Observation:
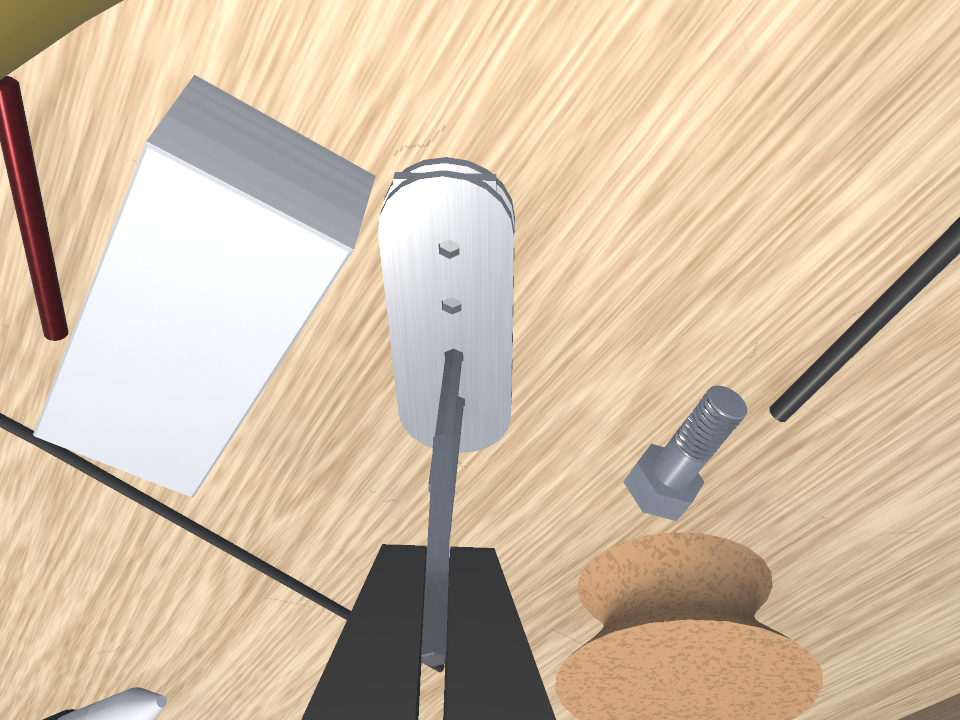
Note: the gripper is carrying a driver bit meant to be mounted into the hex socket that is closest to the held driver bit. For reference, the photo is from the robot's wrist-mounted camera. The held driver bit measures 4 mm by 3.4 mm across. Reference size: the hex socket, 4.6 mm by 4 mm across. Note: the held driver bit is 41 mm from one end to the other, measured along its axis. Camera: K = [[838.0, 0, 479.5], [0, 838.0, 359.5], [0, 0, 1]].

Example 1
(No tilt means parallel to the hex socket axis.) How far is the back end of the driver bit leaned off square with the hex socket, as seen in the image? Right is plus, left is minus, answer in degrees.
3.4°
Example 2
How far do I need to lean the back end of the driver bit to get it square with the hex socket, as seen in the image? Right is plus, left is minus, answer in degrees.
-3.4°
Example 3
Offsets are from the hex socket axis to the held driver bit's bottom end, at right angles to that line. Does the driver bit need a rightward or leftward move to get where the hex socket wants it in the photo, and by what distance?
Leftward, 2 mm
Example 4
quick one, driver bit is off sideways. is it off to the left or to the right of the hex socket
to the right
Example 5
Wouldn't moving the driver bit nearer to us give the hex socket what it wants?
Yes
